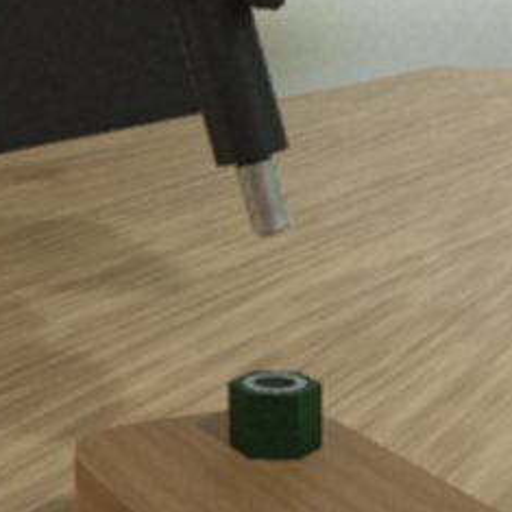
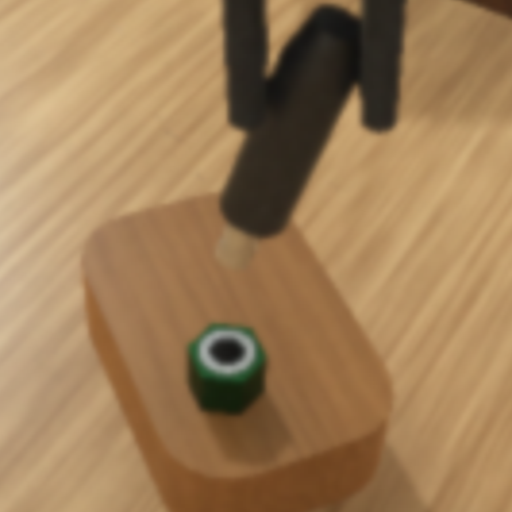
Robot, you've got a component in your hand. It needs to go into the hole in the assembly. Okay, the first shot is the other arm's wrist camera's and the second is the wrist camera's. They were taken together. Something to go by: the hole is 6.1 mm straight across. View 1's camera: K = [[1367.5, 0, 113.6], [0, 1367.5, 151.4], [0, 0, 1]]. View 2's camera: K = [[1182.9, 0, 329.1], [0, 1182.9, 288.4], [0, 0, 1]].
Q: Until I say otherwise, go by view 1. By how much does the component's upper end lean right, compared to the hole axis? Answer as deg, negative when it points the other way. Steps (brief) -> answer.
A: Tip at (273, 232)
30 mm back along its center line: (216, 22)
If it were straight, that would be at (272, 14)
The difference has a component of 56.2 px left
At about 7.4 px/mm, that's 56.2 / 7.4 = 7.6 mm
Its upper end leans asin(7.6 / 30) = 15° that way, so its tip points right
Final answer: -15
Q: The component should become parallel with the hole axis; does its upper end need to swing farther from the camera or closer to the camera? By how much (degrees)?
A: Closer, 1°
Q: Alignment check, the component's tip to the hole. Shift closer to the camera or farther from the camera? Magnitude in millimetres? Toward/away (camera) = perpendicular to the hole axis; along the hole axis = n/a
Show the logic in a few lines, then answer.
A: View 1: tip at (273, 232), hole at (274, 382)
View 2: tip at (231, 259), hole at (227, 351)
Let g be the gap along the axis, d the offset away from view 1's camera, and s the offset to the right in view 1
s ≈ 0.0 mm
In view 1 it looks 20.4 mm out along the axis: 0.96 g + 0.29 d = 20.4
In view 2 it looks 13.5 mm out along the axis: 0.64 g - 0.77 d + 0.05 s = 13.5
Solving: g = 21.2 mm, d = 0.1 mm
Final answer: Closer, 0.1 mm
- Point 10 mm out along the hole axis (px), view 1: (274, 312)
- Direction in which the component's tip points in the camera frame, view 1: [0.27, 0.96, 0.08]
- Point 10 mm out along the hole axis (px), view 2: (229, 310)
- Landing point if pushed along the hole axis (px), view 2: (227, 351)
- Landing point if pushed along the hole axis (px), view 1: (274, 382)
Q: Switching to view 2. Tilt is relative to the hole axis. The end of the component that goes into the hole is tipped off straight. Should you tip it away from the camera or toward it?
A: toward
